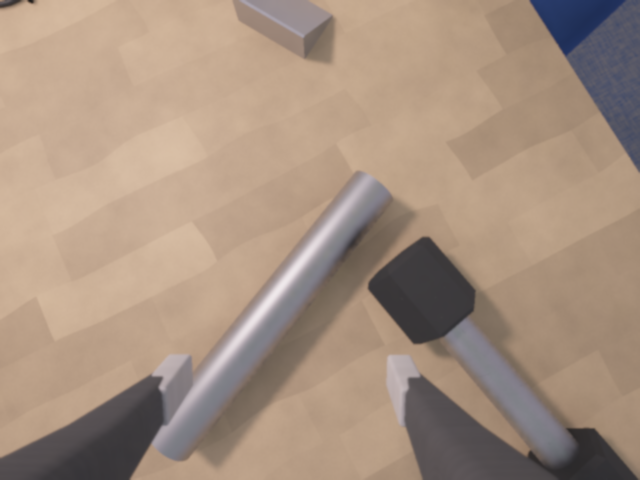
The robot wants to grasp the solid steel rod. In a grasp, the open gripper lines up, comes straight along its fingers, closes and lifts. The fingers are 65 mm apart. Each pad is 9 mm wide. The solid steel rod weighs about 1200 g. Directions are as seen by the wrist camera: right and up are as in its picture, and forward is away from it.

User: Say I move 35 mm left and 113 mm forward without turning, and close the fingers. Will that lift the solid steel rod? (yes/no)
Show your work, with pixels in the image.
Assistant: Open fingertips: (196, 309) and (300, 309)
Their height above the table: 20 mm
Way in: a finger hits the solid steel rod at (300, 304).
Answer: no

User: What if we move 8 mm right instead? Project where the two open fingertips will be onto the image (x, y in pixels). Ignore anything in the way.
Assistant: (216, 369) and (409, 370)

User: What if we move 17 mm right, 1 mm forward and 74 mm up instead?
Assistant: (242, 151) and (435, 151)

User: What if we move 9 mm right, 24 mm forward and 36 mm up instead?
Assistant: (236, 258) and (399, 259)

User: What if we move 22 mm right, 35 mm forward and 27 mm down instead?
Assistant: (271, 407) and (424, 408)

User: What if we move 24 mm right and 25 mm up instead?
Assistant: (263, 296) and (456, 297)

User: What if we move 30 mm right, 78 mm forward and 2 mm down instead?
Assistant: (296, 325) and (417, 325)
